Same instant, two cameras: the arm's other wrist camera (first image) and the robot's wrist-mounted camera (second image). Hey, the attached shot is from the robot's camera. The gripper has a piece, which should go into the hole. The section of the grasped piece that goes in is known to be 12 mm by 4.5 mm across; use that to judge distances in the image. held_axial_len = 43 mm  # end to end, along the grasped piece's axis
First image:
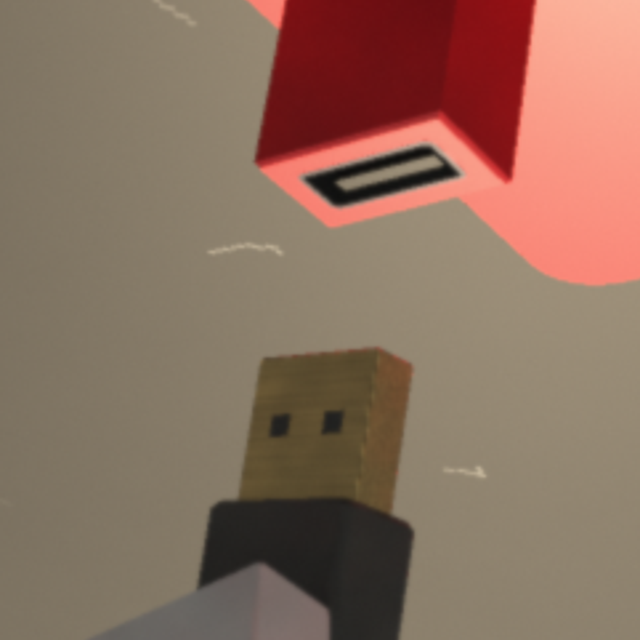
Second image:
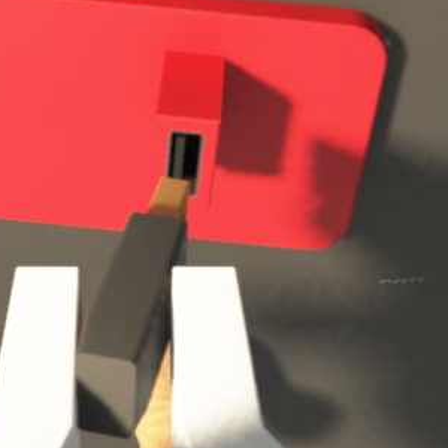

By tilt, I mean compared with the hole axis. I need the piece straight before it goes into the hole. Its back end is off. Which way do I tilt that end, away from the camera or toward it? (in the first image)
Toward the camera.

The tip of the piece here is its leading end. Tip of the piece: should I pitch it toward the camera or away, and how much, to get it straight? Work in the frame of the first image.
Away, 9.7°

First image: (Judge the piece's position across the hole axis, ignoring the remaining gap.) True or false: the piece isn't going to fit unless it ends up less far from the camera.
True

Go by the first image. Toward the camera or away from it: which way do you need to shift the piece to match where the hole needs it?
Toward
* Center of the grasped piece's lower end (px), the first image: (336, 360)
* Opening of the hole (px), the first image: (381, 176)
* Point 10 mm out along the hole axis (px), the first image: (363, 287)
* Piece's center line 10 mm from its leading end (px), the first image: (316, 486)
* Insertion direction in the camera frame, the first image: [0.15, -0.92, 0.38]
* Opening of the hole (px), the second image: (183, 164)
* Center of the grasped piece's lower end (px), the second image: (173, 211)
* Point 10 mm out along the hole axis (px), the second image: (179, 201)
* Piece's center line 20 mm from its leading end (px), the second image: (145, 287)
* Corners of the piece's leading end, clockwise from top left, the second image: (161, 175), (190, 180), (185, 246), (157, 242)
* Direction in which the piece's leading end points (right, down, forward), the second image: [0.21, -0.50, 0.84]
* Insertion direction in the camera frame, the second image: [0.09, -0.61, 0.79]
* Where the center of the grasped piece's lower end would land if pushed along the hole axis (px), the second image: (179, 153)
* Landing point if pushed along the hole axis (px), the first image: (364, 186)

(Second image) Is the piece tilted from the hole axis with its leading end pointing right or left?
Right

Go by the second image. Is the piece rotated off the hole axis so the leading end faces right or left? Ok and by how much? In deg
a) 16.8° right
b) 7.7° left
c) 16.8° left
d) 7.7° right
d
